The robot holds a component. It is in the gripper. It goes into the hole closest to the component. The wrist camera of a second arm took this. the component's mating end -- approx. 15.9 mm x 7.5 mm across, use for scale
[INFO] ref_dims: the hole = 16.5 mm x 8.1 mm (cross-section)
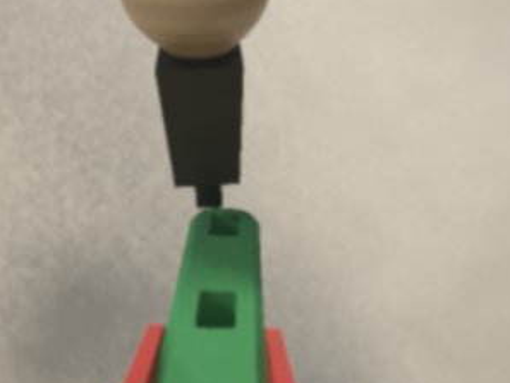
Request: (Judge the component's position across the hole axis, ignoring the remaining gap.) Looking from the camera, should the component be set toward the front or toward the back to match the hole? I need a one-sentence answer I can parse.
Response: It should be set toward the front.
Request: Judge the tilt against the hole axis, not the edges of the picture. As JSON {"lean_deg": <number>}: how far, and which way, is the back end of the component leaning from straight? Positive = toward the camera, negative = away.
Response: {"lean_deg": 11}
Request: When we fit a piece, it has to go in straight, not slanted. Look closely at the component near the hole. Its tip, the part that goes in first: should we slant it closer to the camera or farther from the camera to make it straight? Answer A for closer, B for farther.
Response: A
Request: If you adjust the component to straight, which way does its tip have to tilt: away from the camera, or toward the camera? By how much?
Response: Toward the camera, 11 degrees
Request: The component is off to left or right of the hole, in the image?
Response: Left
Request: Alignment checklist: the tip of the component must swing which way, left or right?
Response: left
